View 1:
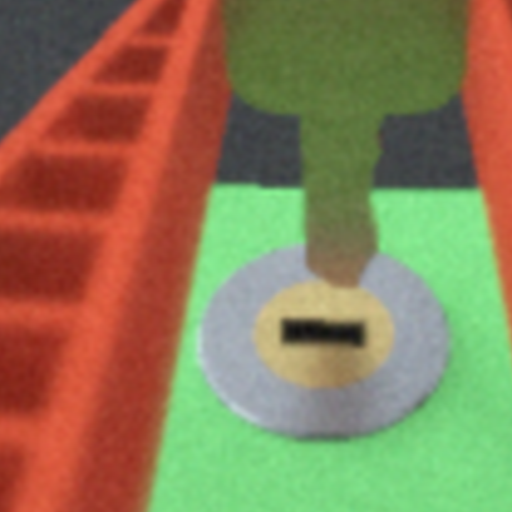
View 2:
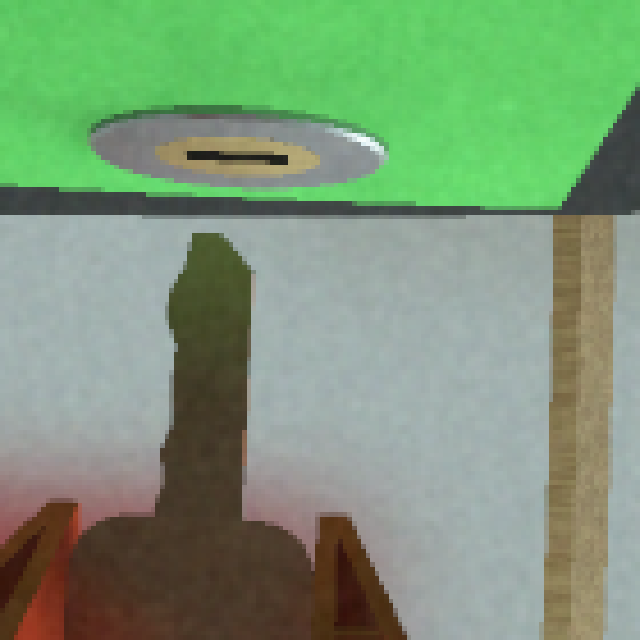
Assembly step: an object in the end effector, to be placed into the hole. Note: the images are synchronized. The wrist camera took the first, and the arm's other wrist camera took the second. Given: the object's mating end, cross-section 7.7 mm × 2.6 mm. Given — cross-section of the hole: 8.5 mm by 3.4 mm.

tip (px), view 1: (346, 277)
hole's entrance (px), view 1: (323, 332)
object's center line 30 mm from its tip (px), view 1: (346, 42)
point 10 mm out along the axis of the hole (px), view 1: (322, 267)
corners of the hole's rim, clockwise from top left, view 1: (281, 318), (367, 320), (366, 347), (279, 345)
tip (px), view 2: (208, 235)
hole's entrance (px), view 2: (237, 156)
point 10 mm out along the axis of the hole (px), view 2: (231, 275)
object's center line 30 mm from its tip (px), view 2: (191, 596)
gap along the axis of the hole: 0.0064 m
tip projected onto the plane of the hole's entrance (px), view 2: (212, 160)
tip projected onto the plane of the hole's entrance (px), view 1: (346, 319)
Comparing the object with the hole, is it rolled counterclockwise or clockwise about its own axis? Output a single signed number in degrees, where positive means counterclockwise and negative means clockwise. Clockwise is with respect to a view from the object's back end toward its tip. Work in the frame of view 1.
1
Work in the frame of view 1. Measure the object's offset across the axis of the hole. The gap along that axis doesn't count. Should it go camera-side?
Yes.
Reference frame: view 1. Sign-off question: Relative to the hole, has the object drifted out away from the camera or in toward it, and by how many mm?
Out away from the camera, 1.7 mm
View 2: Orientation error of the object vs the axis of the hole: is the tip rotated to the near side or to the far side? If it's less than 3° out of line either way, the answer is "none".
none
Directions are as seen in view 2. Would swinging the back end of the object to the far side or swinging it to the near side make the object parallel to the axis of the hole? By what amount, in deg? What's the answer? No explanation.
0°
